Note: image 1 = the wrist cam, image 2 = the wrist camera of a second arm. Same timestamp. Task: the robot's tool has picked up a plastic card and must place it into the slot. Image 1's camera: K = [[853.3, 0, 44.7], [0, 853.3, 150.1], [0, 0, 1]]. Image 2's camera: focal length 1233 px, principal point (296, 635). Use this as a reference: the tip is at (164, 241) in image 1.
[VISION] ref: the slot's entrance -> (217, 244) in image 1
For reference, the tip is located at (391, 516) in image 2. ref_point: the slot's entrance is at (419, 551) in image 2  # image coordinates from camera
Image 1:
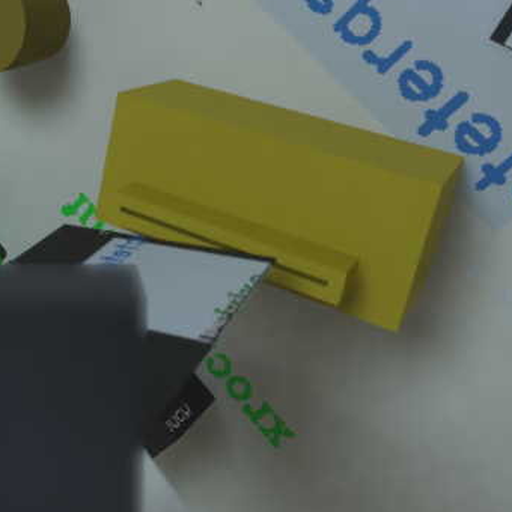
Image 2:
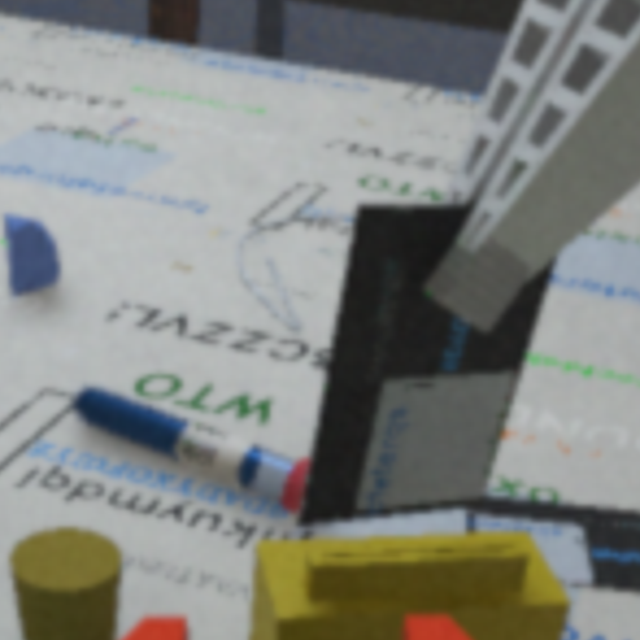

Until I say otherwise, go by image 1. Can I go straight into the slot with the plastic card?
No. Tilt the plastic card's rear end 2° left and 6° toward the top of the picture, pivoting on its tip. Roll it 11° clockwise, as seen from its rear end. Move the plastic card 9.1 mm right and 2.2 mm toward the bottom of the picture. Then slide it straight in.
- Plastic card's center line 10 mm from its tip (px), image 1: (147, 256)
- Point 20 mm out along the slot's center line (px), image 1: (184, 266)
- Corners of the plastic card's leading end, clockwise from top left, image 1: (69, 224), (270, 256), (270, 260), (70, 227)
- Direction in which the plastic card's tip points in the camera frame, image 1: [0.50, -0.27, 0.82]
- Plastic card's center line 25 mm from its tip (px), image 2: (411, 437)
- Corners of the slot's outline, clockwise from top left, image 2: (324, 554), (510, 546), (512, 549), (325, 557)
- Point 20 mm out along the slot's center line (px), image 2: (430, 488)
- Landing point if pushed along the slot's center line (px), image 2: (385, 552)
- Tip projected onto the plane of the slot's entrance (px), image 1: (183, 229)
